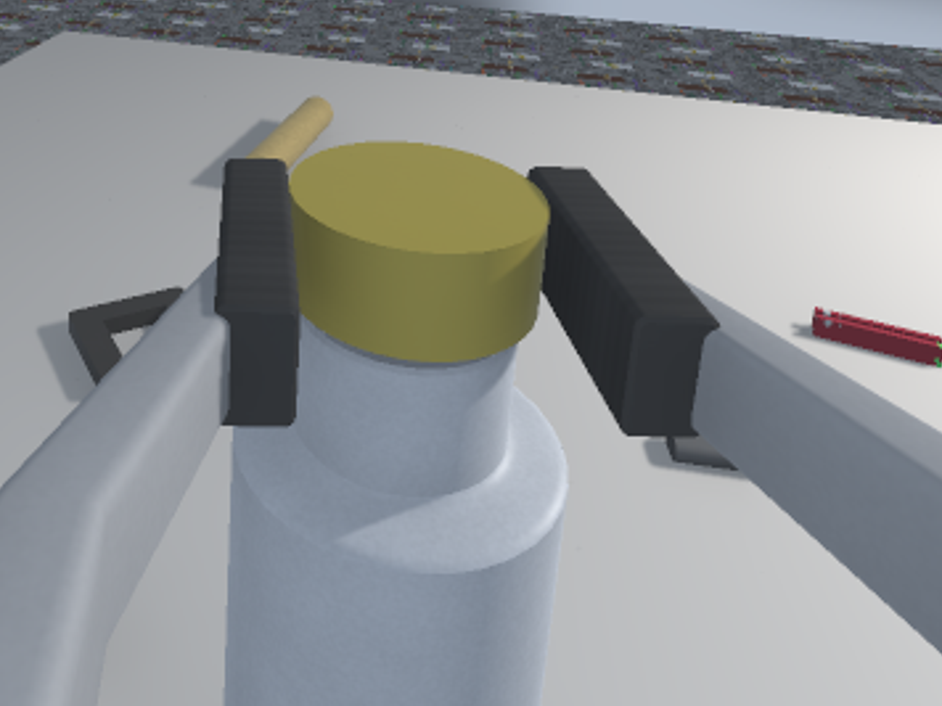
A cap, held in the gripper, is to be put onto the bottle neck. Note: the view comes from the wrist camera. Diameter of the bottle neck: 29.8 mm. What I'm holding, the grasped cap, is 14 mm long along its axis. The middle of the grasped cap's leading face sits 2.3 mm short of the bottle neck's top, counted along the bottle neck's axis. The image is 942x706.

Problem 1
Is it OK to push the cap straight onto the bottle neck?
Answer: Yes. It's lined up and straight, so guide it straight on.
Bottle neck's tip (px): (406, 302)
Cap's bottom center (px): (408, 287)
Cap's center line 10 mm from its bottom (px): (413, 219)
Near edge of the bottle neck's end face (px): (401, 366)
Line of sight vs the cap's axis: 60°
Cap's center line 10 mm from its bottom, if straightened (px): (413, 219)
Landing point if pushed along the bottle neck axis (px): (407, 302)
